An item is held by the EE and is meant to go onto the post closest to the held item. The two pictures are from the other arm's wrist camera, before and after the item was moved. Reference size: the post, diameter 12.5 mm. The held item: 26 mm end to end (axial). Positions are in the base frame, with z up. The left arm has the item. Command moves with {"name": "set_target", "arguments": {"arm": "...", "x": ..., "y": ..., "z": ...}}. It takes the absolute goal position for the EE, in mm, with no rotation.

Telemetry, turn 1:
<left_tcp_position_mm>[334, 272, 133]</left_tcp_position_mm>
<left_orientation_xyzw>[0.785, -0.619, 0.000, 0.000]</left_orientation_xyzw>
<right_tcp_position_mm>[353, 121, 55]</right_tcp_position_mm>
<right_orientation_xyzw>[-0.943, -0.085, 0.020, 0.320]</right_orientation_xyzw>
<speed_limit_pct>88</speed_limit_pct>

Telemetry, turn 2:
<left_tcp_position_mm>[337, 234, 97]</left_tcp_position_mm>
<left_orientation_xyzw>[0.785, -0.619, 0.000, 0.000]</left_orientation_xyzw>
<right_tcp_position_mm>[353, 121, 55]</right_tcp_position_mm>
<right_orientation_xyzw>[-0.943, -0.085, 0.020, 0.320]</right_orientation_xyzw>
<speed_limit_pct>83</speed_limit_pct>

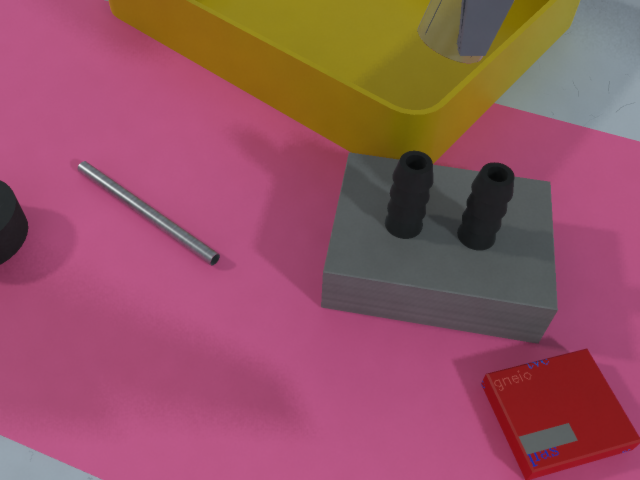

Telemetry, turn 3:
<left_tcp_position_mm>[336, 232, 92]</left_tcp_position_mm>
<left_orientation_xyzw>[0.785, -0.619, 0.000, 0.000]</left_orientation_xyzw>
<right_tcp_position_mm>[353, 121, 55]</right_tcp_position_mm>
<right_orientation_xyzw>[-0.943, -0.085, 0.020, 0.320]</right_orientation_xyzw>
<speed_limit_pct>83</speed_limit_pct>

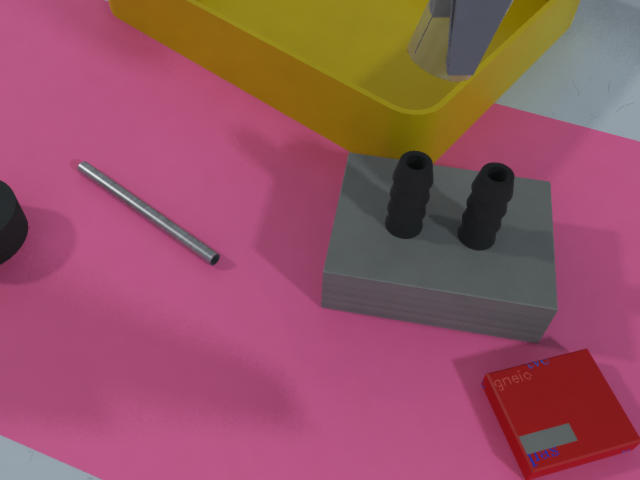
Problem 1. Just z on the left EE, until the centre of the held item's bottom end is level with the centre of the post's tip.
{"name": "set_target", "arguments": {"arm": "left", "x": 336, "y": 232, "z": 55}}
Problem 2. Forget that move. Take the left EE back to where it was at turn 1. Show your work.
Now at [336, 232, 92]
Move by [-2, 40, 41]
x: 336 - 2 = 334
y: 232 + 40 = 272
z: 92 + 41 = 133
So: {"name": "set_target", "arguments": {"arm": "left", "x": 334, "y": 272, "z": 133}}
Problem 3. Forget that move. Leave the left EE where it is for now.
{"name": "set_target", "arguments": {"arm": "left", "x": 336, "y": 232, "z": 92}}
